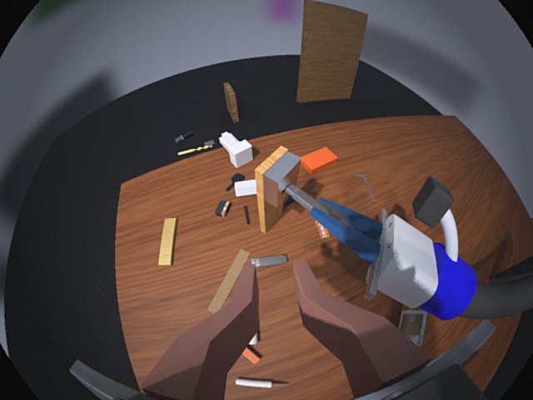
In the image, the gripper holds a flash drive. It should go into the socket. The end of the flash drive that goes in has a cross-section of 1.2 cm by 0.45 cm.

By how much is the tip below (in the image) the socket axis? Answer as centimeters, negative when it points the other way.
-0.35

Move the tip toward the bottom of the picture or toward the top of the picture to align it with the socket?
down

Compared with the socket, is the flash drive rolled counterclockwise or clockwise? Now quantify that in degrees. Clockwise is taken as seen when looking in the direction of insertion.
Unclear from this view: somewhere between 38 degrees clockwise and 5 degrees counterclockwise. I'd look again from closer, or from another side.

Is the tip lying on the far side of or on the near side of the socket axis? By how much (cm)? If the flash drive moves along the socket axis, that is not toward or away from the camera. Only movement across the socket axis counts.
Unclear from this view: probably between 0.70 cm to the near side and 0.80 cm to the far side. I'd look again from closer, or from another side.

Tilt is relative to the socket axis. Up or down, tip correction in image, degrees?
Down 6°

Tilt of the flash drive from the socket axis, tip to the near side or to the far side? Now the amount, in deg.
far side, 6 degrees
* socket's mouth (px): (285, 189)
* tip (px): (288, 187)
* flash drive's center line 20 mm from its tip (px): (302, 197)
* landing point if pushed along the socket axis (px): (287, 186)
